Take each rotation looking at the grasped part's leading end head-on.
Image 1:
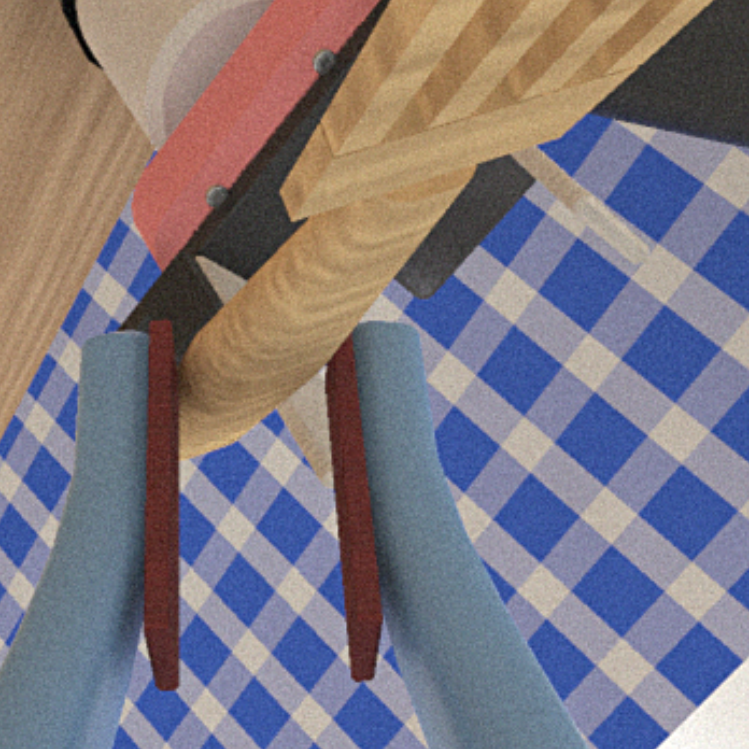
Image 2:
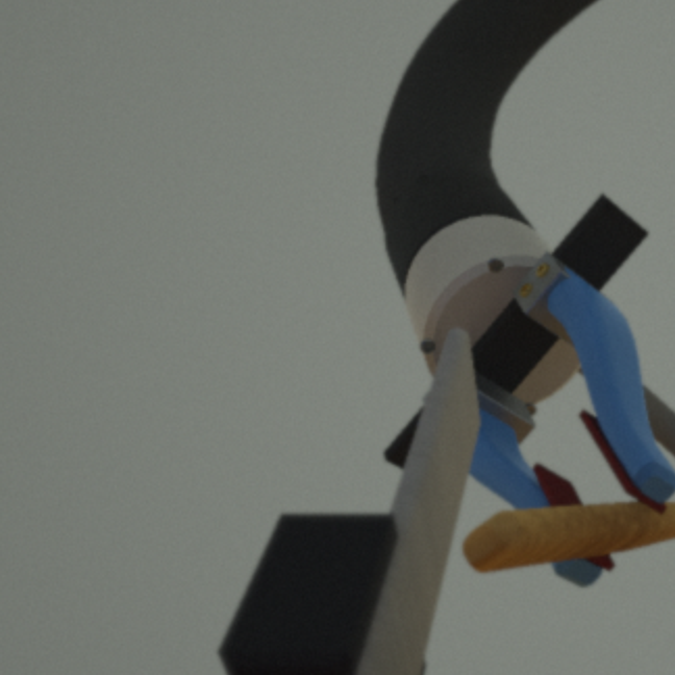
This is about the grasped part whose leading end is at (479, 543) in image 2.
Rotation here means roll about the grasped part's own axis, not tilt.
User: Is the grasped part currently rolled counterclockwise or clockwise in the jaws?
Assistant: Clockwise
